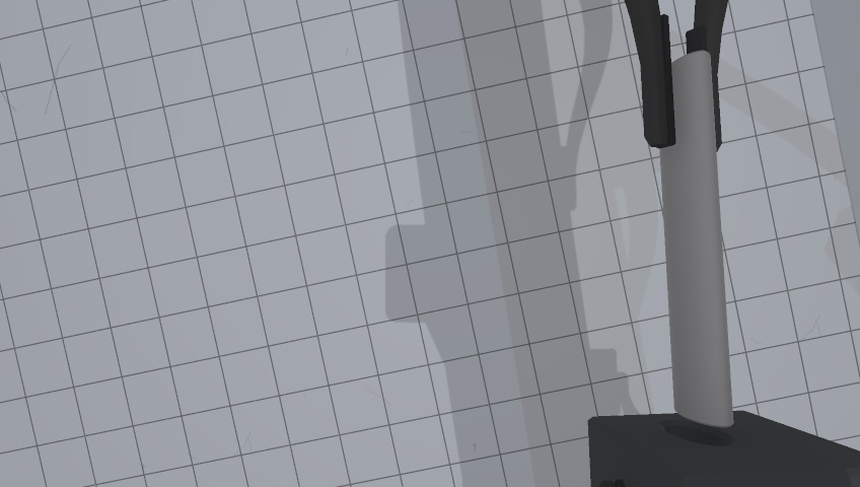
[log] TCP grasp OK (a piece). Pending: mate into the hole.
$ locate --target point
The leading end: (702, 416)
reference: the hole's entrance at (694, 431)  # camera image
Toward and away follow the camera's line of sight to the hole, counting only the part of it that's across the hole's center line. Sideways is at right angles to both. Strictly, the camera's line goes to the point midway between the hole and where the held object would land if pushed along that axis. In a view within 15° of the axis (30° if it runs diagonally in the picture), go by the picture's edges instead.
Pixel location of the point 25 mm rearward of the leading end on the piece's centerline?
(695, 299)
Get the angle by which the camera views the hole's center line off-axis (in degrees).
78
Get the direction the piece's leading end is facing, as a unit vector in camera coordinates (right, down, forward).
[0.03, 1.00, -0.07]
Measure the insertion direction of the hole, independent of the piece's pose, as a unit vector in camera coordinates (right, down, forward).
[0.03, 1.00, -0.07]
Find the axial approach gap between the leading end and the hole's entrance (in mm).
4
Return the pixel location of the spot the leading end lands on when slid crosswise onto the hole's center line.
(693, 413)
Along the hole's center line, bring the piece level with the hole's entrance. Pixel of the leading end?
(703, 435)
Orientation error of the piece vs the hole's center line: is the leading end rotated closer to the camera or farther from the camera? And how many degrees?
0°
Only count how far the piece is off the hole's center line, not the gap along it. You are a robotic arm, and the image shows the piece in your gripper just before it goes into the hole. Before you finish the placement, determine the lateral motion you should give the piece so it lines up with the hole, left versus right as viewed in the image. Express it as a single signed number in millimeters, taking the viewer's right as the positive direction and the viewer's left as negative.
-2 mm
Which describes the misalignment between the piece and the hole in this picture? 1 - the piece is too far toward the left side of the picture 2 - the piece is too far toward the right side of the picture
2
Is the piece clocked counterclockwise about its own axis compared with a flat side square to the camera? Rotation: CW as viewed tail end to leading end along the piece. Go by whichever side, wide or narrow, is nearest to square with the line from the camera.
yes
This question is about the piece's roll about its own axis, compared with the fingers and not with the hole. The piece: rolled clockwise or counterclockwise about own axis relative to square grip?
clockwise
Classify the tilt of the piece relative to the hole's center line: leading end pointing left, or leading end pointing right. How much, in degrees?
0°
